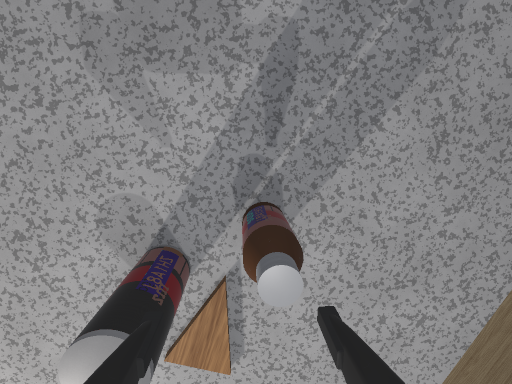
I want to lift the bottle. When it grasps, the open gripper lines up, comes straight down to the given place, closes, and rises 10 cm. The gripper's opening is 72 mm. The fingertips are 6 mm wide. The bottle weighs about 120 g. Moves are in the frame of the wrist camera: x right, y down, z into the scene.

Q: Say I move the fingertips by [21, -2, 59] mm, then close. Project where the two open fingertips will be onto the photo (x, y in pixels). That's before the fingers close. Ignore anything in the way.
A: [224, 276] and [328, 273]

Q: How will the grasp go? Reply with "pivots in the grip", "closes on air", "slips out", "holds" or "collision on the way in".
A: holds

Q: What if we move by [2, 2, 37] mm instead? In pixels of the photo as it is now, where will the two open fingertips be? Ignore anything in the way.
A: [188, 294] and [307, 291]

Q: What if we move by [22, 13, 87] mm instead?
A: [229, 283] and [320, 281]
